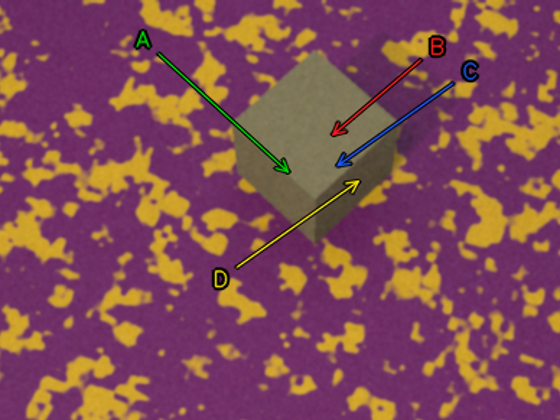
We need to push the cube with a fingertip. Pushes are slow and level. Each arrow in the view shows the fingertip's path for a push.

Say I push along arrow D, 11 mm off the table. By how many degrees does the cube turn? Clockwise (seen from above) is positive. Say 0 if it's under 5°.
-35

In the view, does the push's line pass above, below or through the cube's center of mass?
Below it

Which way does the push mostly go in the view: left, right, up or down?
right

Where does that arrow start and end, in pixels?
From [236, 267] to [358, 181]
